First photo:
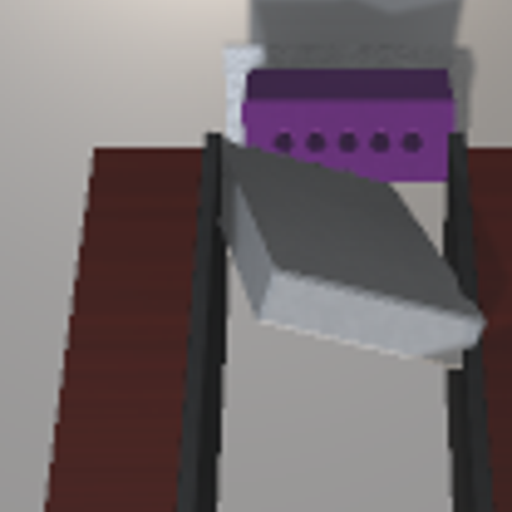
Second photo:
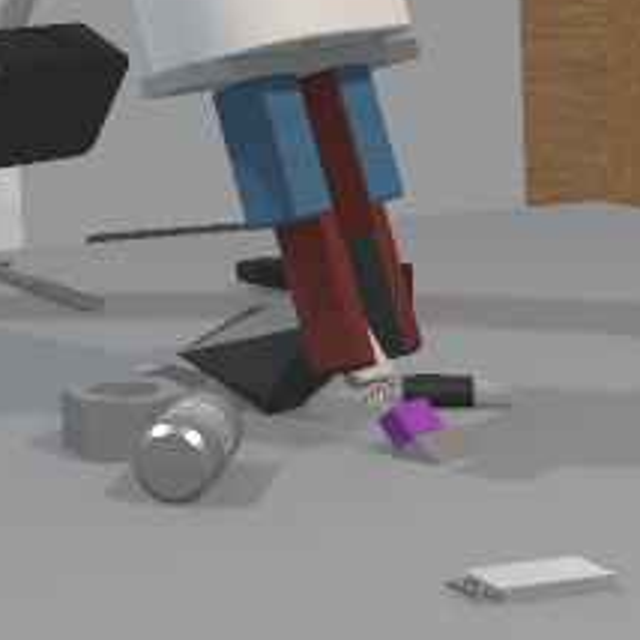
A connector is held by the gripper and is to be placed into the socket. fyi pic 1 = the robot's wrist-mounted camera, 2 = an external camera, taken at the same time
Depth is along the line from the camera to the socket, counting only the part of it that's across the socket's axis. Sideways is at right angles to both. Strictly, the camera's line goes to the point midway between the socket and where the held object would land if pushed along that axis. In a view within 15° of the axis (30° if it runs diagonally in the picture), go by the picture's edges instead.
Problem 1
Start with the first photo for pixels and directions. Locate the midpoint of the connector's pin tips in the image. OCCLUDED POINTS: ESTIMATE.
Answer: x=285, y=159
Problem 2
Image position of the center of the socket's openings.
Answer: x=348, y=142
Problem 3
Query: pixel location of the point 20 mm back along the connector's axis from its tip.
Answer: x=332, y=246
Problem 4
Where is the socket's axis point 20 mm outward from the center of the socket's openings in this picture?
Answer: x=350, y=227
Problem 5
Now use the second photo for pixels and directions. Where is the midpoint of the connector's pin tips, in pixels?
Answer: x=383, y=399
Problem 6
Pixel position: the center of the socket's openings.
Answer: x=400, y=408
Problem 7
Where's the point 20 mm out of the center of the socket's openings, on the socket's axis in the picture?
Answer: x=357, y=348
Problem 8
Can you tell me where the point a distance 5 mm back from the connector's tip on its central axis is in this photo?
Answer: x=374, y=384
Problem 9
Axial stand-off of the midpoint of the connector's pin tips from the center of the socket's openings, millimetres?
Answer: 3.7 mm
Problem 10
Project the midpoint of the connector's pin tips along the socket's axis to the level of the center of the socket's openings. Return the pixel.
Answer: x=391, y=411
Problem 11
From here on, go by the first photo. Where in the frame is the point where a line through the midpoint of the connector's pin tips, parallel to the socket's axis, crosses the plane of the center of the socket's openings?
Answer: x=287, y=145
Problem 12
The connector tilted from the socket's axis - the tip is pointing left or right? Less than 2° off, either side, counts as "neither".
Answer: Left
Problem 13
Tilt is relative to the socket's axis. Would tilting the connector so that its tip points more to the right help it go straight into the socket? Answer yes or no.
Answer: yes
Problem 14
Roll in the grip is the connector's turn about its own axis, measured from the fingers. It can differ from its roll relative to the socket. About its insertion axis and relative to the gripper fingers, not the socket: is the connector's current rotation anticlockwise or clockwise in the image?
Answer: clockwise
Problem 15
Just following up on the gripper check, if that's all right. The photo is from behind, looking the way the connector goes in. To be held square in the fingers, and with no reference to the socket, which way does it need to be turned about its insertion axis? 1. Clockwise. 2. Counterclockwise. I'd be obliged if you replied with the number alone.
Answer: 2
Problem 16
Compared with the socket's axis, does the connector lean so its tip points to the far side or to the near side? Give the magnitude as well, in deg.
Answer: 1° to the far side
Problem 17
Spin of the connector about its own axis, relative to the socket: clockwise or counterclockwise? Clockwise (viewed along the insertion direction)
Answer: Clockwise
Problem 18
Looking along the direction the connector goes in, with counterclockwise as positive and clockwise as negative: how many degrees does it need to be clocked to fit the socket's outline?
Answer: 18°
